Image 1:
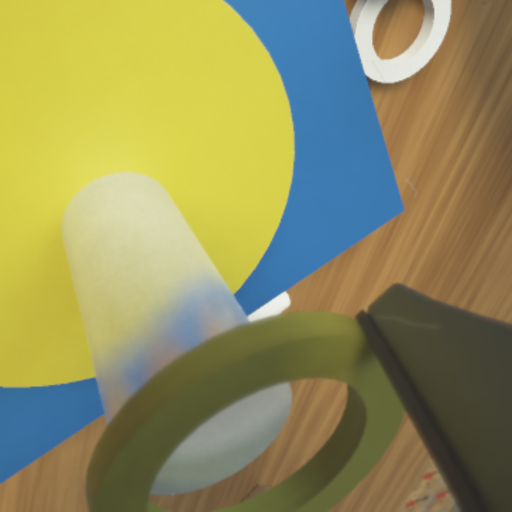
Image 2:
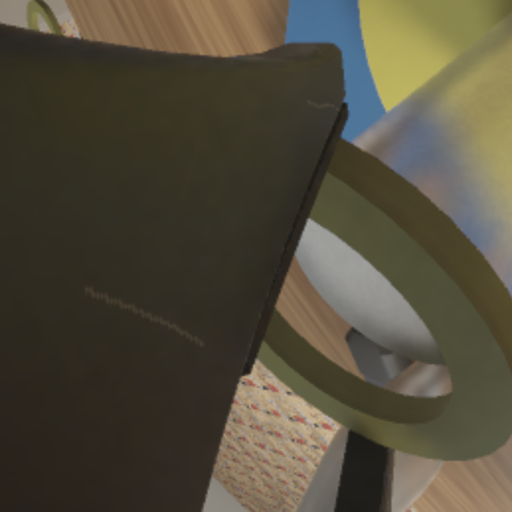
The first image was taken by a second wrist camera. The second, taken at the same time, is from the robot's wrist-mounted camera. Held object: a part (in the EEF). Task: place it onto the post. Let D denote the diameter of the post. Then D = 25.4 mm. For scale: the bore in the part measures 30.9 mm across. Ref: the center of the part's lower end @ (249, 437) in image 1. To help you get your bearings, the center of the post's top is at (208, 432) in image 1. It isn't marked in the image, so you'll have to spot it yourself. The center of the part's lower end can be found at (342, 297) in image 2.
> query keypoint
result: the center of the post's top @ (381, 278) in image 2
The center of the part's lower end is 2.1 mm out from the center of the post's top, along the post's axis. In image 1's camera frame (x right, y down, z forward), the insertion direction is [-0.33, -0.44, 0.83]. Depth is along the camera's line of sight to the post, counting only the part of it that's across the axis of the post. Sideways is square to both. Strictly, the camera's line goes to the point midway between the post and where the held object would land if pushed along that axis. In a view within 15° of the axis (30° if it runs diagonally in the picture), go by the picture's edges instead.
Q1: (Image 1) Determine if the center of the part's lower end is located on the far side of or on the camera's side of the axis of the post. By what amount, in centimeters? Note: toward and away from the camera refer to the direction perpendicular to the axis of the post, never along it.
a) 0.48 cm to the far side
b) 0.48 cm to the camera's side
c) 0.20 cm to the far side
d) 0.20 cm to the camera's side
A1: c
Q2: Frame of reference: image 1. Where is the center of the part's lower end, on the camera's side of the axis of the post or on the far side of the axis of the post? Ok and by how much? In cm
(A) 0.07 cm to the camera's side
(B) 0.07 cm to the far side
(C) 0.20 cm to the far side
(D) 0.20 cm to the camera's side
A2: C
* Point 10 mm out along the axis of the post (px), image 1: (241, 507)
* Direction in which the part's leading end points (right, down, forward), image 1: [-0.33, -0.44, 0.83]
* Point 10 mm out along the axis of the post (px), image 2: (321, 343)
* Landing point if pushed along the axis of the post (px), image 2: (354, 284)
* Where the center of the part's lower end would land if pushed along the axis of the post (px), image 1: (242, 423)
